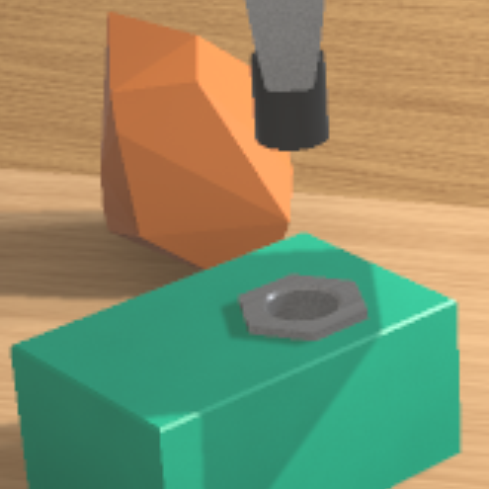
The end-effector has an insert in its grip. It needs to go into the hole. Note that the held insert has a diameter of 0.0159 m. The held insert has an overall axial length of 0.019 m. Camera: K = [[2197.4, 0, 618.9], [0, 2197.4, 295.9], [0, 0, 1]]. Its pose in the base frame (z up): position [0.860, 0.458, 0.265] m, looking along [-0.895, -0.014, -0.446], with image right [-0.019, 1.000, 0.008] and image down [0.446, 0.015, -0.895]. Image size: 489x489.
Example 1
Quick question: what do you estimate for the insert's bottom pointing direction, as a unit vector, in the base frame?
[0.00, 0.00, -1.00]

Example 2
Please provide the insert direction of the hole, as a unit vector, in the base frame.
[0.00, 0.00, -1.00]

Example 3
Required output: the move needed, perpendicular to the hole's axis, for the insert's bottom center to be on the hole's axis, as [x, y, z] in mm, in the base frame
[0.0, 0.0, 0.0]

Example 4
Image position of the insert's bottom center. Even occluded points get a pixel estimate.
(292, 136)

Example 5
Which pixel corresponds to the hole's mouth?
(302, 302)

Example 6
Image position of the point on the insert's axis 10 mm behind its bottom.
(289, 93)

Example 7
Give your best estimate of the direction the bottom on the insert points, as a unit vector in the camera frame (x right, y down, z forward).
[-0.01, 0.89, 0.45]

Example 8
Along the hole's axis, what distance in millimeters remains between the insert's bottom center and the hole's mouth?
40.2 mm

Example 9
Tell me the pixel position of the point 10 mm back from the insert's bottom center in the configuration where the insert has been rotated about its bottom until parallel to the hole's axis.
(289, 93)

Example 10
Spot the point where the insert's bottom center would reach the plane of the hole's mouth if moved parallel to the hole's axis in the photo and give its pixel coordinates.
(303, 302)
